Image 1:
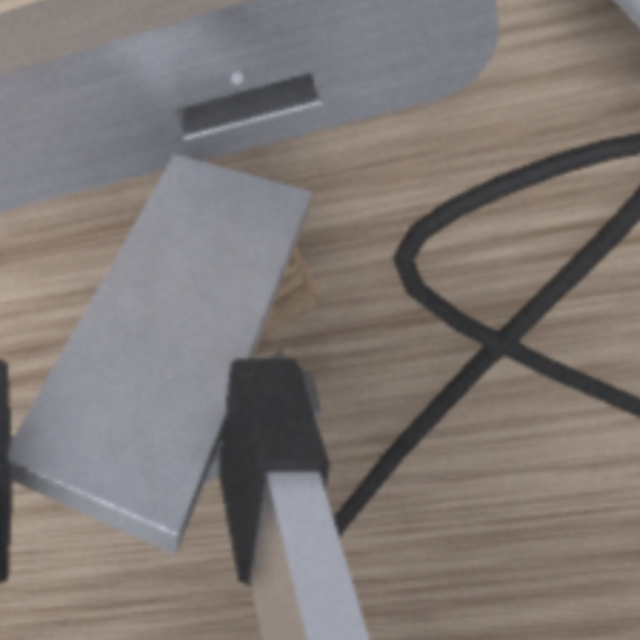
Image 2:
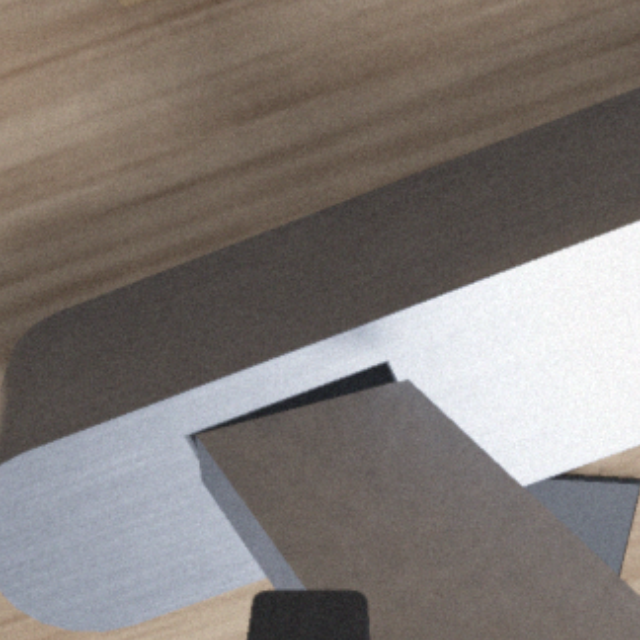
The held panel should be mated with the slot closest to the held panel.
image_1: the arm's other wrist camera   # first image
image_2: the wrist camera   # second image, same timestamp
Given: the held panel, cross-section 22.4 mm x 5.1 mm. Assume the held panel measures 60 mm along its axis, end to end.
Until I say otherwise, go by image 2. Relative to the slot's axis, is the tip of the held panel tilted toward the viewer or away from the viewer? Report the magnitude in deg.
away, 10°

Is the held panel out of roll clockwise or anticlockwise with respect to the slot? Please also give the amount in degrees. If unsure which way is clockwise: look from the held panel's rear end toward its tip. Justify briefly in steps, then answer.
Across its tip, its midline runs from (198, 457) to (409, 400)
Matched to the slot, that would run from (209, 490) to (400, 367)
So it's rolled about 20° clockwise
Answer: clockwise, 20°

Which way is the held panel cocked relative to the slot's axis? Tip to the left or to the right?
left

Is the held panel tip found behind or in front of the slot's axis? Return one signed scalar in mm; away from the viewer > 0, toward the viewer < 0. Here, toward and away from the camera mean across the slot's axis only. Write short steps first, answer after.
Image 2: tip at (306, 428), slot at (297, 420)
Image 1: tip at (240, 183), slot at (246, 106)
Let g be the gap along the axis, d the offset away from image 2's camera, and s the offset to the right in image 2
s ≈ 1.0 mm
In image 2 it looks 0.8 mm out along the axis: 0.59 g + 0.81 d = 0.8
In image 1 it looks 12.0 mm out along the axis: 0.52 g - 0.82 d - 0.24 s = 12.0
Solving: g = 11.7 mm, d = -7.5 mm
Answer: -7.5
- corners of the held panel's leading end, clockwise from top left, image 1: (174, 153), (312, 190), (308, 213), (173, 175)
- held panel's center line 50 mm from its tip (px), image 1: (118, 438)
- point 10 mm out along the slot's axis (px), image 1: (252, 139)
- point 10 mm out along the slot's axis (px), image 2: (297, 479)
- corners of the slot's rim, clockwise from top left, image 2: (188, 437), (385, 364), (405, 403), (210, 474)
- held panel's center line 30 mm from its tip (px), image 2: (437, 579)
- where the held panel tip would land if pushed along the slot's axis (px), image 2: (305, 361)
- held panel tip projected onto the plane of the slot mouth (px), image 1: (234, 143)

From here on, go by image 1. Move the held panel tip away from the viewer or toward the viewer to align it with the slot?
toward

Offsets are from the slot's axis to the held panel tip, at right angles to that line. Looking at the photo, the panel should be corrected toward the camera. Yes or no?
Yes
